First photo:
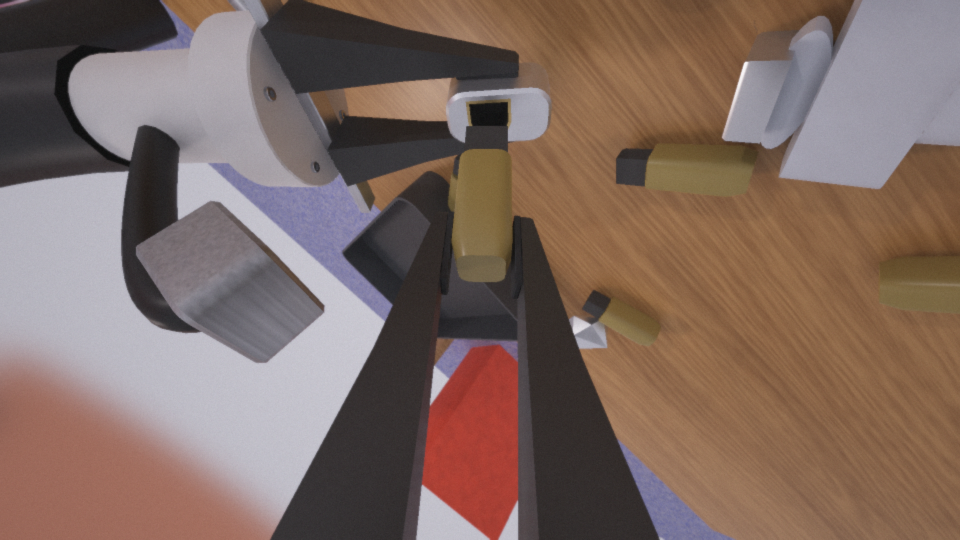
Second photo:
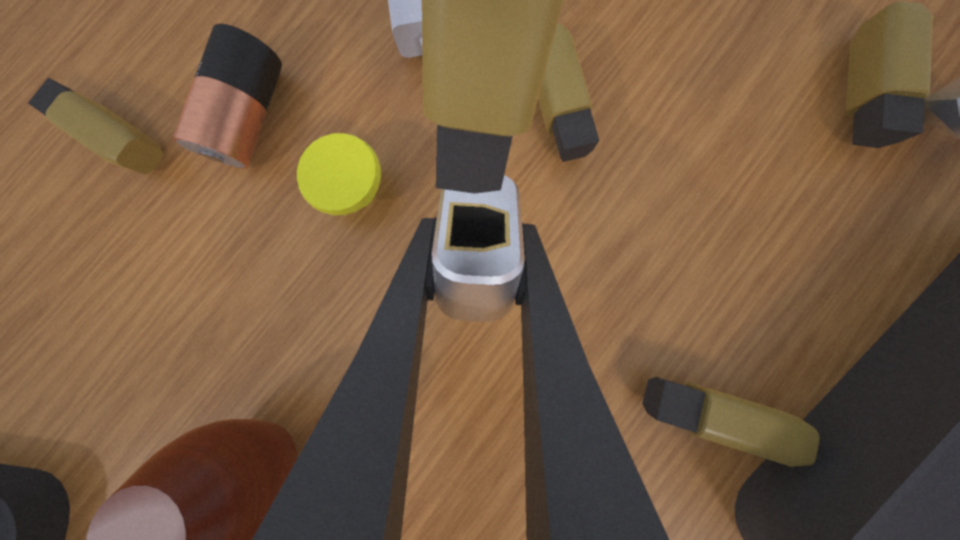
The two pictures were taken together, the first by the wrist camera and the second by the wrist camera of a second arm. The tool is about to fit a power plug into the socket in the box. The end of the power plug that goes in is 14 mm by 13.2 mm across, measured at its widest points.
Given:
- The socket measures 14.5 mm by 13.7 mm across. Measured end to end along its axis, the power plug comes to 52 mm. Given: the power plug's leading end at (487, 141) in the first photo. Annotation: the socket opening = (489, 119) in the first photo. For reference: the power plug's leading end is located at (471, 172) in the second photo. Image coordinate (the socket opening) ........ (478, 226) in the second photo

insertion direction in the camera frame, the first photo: [0.05, -0.84, 0.55]
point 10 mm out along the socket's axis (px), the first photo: (488, 135)

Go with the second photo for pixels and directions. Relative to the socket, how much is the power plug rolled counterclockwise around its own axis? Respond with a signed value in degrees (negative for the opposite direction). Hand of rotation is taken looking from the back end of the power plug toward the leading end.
-2.9
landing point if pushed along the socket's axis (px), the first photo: (488, 113)

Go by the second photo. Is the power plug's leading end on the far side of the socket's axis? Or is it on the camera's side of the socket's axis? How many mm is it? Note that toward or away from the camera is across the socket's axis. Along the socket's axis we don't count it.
0 mm
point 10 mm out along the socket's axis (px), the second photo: (480, 195)

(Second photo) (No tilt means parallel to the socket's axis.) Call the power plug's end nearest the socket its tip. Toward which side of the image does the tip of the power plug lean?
Left
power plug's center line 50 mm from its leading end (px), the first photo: (481, 263)
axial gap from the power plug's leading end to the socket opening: 17 mm
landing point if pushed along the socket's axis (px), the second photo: (468, 226)
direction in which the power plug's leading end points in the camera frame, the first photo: [0.05, -0.87, 0.50]

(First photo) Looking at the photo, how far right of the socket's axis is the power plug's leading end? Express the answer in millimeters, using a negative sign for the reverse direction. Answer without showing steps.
0
